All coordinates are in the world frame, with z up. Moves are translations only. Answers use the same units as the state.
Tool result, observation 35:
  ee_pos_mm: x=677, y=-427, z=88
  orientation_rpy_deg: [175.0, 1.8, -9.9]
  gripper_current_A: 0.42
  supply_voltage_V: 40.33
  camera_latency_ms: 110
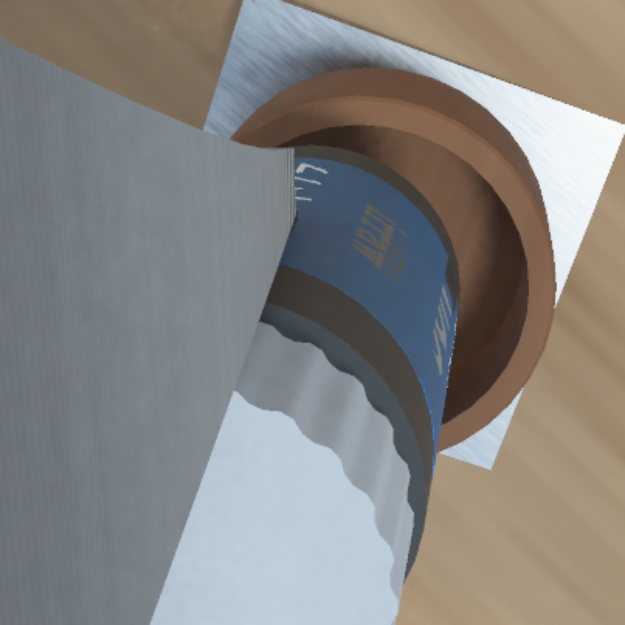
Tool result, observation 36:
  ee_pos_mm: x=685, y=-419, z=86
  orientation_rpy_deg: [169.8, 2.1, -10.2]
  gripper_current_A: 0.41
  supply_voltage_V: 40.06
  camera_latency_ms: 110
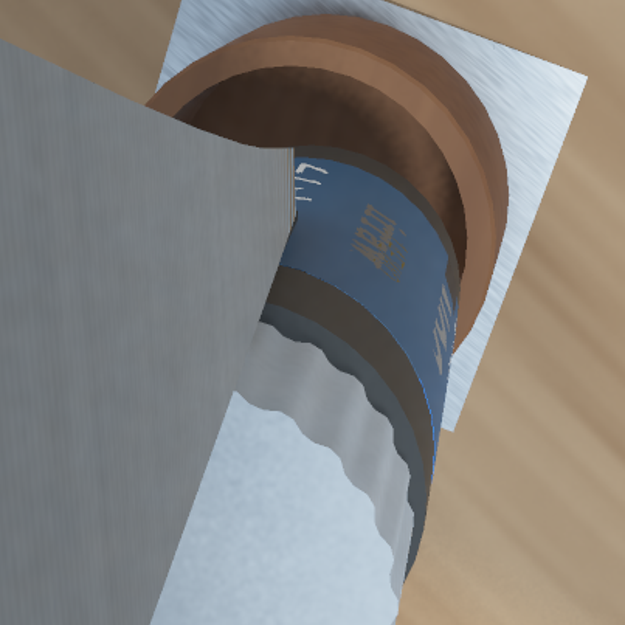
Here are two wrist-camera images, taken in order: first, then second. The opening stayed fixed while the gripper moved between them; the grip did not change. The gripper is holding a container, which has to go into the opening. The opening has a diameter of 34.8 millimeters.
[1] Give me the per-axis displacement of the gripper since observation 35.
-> x=8, y=8, z=-2
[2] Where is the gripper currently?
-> x=685, y=-419, z=86
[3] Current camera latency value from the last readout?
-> 110 ms
